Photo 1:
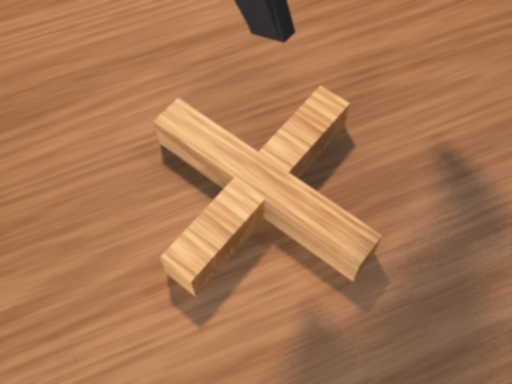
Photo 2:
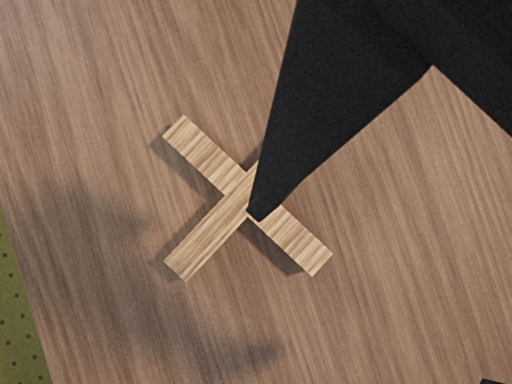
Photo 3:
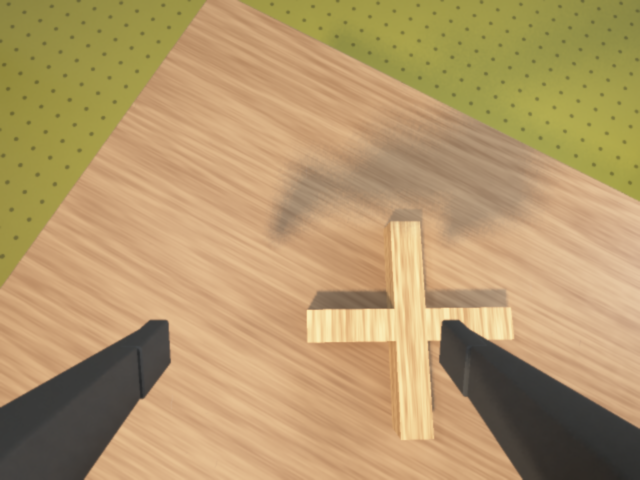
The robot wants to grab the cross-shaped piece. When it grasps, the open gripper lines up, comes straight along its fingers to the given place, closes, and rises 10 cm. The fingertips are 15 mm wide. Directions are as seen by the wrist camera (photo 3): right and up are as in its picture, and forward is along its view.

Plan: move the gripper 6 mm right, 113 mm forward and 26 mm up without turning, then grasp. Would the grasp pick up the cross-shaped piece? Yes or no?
No

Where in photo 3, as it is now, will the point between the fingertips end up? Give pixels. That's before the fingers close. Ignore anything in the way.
(321, 257)

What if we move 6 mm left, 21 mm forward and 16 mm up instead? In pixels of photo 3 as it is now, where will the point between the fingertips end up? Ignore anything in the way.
(293, 291)

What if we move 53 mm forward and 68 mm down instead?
(310, 443)
